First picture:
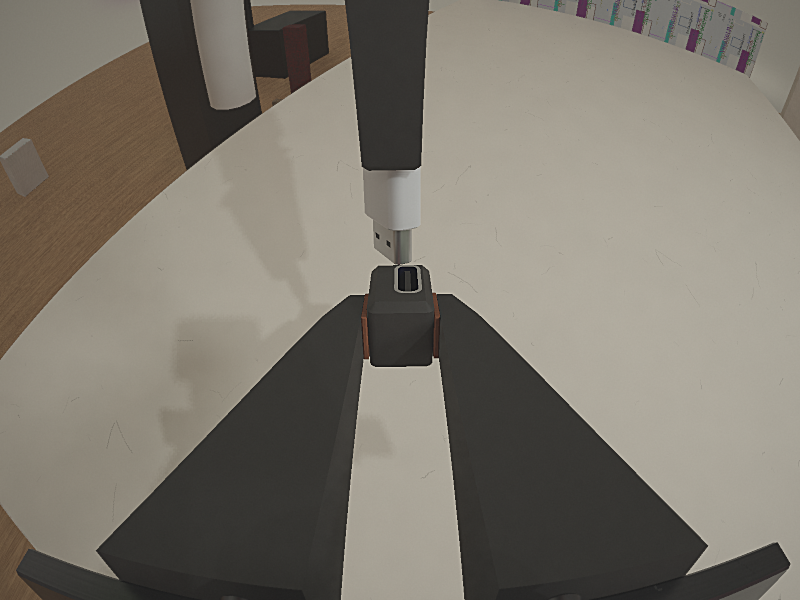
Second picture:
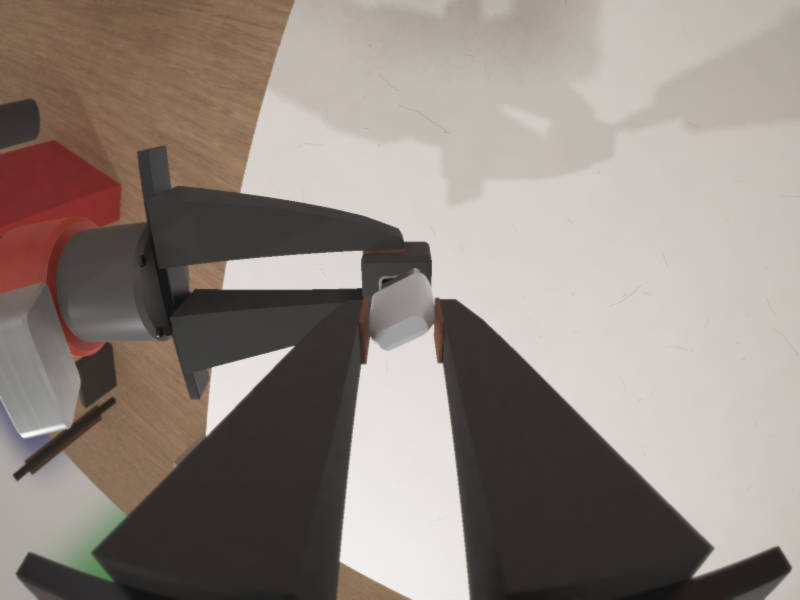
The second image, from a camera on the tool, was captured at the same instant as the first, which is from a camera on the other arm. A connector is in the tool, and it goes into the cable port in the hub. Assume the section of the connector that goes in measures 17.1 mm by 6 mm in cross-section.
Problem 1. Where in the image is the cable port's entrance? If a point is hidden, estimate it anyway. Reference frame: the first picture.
(407, 278)
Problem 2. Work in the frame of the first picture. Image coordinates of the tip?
(392, 254)
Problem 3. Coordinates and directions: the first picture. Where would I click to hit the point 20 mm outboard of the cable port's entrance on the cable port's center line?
(407, 218)
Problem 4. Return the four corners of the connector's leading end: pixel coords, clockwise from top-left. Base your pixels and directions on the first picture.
(371, 247), (388, 243), (414, 262), (396, 266)
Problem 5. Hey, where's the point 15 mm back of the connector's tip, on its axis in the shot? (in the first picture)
(391, 207)
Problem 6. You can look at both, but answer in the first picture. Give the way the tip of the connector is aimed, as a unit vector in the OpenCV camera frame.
[0.01, 0.88, 0.48]
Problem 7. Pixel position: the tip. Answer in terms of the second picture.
(401, 282)
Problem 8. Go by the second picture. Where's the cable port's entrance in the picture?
(402, 285)
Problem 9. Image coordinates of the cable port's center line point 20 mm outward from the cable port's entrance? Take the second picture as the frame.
(401, 305)
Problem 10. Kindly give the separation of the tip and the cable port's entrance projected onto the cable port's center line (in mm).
9
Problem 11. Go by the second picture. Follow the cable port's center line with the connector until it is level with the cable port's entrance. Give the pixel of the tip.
(401, 274)
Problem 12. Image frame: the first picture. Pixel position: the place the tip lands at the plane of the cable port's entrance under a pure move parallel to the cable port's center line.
(392, 278)
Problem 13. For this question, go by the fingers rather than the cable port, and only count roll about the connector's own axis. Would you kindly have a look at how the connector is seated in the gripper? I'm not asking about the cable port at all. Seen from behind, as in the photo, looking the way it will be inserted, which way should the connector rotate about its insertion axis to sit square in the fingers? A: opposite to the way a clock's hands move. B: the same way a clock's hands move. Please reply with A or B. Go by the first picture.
B
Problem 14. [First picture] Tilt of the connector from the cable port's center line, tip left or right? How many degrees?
0°
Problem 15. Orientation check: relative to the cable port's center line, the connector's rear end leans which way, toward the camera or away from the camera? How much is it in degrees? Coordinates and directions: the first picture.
1° away
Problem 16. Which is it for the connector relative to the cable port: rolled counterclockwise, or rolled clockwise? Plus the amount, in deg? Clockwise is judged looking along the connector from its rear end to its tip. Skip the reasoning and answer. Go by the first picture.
27° counterclockwise
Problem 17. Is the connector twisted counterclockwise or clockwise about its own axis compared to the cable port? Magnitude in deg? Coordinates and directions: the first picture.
27° counterclockwise
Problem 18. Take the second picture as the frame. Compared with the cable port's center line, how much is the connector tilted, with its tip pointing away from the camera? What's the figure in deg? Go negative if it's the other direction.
0
